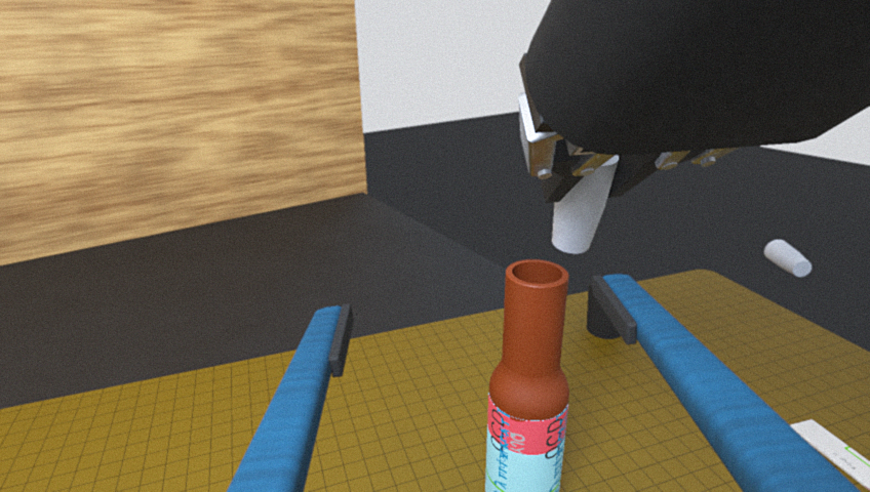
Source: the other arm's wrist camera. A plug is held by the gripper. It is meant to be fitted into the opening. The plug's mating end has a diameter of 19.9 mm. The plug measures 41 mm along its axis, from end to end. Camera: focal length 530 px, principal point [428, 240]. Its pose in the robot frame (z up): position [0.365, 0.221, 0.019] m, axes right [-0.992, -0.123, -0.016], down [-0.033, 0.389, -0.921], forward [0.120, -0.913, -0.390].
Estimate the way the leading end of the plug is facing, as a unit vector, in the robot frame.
[0.07, -0.18, -0.98]
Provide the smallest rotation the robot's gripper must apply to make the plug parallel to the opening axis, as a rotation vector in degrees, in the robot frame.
[11, 4, 0]
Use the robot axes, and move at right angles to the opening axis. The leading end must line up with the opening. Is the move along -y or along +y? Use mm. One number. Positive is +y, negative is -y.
18
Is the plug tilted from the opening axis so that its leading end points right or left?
Left
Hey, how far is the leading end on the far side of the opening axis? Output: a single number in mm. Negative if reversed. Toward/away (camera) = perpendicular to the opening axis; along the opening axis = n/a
19
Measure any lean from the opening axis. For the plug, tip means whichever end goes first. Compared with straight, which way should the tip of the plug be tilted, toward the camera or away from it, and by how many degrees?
Toward the camera, 10.1°
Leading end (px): [570, 243]
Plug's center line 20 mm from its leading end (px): [579, 202]
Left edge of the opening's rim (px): [512, 270]
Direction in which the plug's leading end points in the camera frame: [-0.03, 0.83, 0.56]
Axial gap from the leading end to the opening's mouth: 6 mm
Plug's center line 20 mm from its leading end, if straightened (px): [574, 198]
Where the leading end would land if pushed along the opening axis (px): [569, 255]
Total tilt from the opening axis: 11.4°
